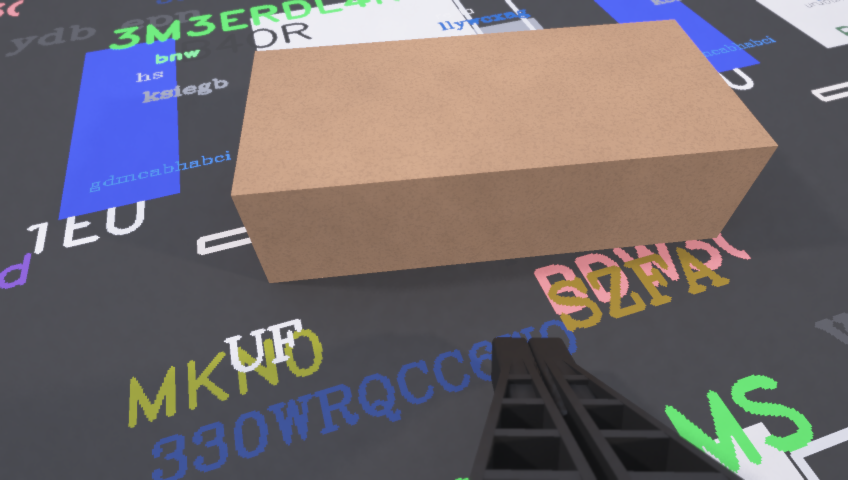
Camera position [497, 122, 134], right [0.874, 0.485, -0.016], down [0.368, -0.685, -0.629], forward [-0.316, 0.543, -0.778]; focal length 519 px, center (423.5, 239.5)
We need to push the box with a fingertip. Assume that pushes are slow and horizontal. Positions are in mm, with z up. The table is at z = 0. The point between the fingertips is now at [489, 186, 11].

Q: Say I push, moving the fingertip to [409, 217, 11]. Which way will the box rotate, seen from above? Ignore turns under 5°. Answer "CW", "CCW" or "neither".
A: CW

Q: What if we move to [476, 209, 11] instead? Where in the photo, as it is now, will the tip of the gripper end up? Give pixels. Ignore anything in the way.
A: [516, 273]

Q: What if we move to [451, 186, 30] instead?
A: [392, 259]

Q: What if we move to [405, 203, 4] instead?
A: [306, 217]

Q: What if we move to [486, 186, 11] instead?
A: [514, 354]

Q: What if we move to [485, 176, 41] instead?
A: [511, 325]
